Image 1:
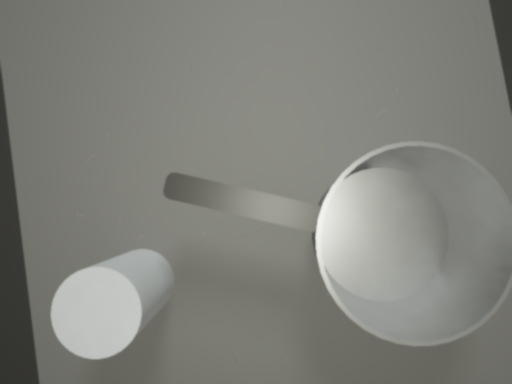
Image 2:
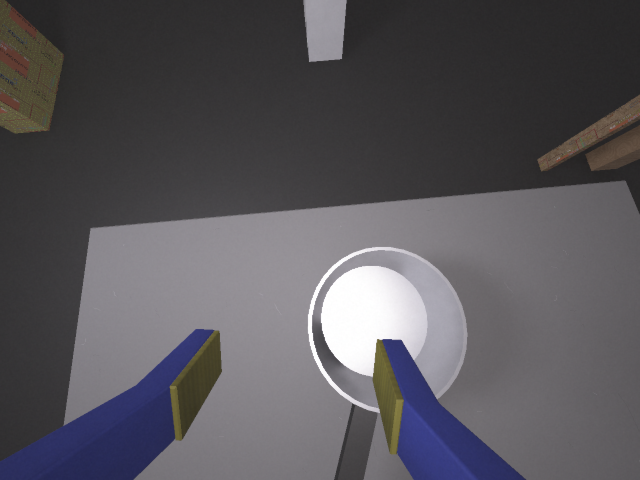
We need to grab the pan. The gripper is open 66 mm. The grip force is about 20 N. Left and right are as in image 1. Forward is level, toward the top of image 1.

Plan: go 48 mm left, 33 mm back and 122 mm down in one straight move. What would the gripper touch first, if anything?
Nothing
